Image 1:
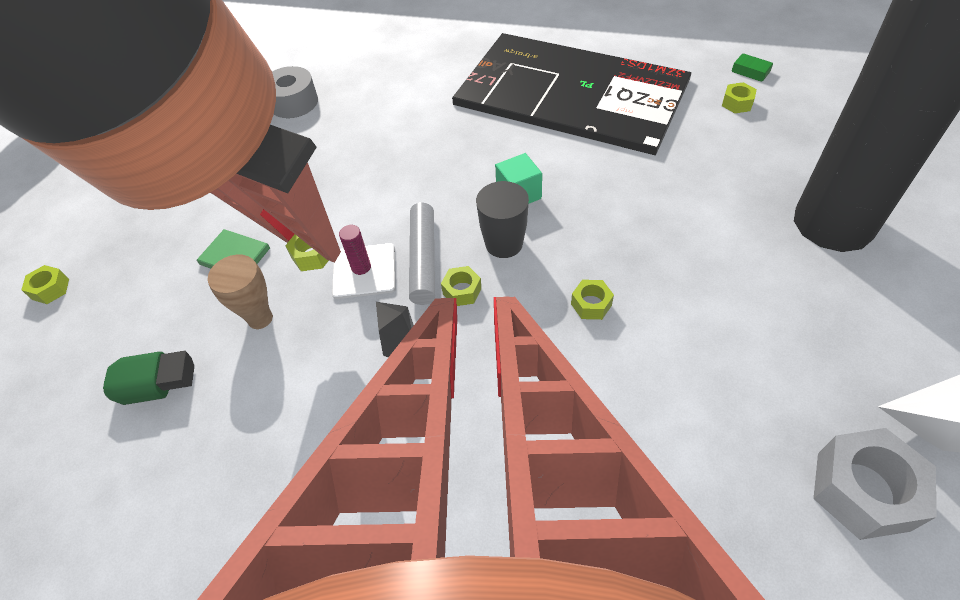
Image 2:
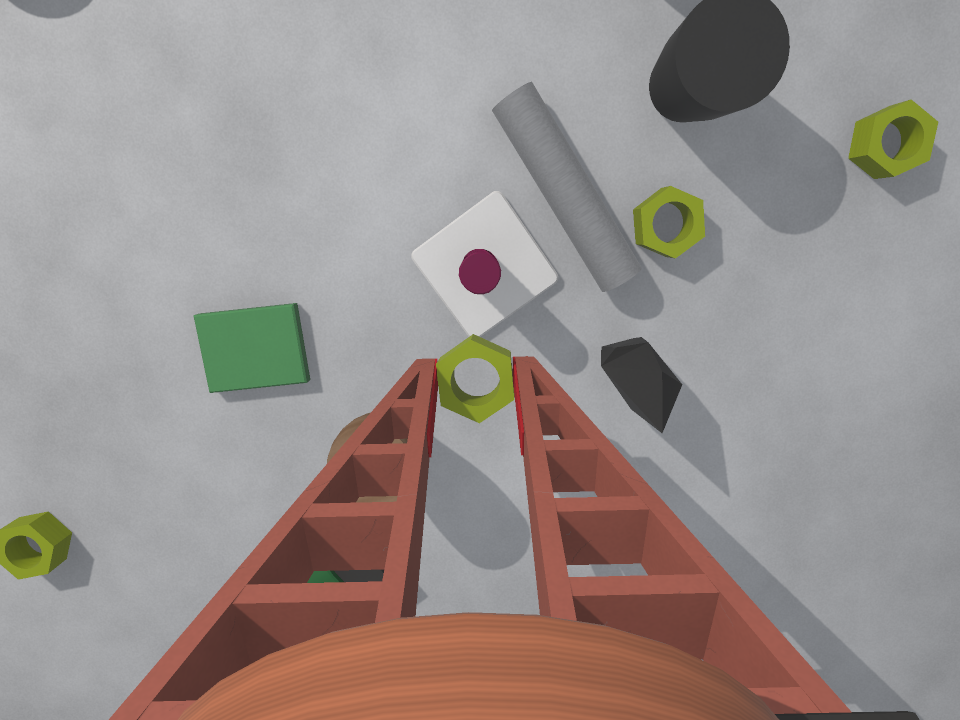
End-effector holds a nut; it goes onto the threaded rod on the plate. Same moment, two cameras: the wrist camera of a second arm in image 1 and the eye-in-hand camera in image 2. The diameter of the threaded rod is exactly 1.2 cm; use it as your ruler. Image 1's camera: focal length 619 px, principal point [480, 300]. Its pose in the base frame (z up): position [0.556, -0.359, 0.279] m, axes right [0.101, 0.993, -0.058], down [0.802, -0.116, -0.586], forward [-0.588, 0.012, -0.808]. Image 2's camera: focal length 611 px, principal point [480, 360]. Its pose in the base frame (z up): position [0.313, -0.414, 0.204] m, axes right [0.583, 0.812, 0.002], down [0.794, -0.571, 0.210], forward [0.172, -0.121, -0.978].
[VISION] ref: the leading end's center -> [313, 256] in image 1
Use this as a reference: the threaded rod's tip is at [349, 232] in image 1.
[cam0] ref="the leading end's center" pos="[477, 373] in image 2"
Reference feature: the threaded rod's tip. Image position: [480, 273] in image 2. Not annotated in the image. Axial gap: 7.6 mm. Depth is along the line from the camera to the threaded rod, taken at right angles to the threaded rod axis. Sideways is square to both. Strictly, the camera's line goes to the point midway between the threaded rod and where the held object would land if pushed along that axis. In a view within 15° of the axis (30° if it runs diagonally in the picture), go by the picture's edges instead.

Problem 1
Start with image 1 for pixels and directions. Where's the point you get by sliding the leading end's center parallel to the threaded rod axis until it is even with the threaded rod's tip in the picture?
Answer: [317, 265]
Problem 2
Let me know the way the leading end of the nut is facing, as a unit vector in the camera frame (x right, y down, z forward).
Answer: [0.10, 0.62, 0.78]
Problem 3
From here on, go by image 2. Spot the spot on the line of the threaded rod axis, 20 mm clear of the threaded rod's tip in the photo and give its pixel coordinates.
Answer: [480, 279]
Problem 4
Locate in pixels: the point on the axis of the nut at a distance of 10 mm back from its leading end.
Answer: [475, 381]
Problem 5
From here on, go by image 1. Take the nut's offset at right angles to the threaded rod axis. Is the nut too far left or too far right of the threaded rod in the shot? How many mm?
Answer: Left, 21.8 mm
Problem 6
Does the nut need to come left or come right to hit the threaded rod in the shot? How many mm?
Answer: Right, 21.8 mm
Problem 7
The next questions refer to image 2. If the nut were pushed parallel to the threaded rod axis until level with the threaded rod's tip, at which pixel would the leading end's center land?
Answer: [477, 367]
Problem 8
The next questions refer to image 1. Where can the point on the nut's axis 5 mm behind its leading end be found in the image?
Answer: [310, 249]
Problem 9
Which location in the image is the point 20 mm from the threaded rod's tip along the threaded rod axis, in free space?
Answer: [340, 205]
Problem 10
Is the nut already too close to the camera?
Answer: Yes
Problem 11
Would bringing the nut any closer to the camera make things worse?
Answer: Yes
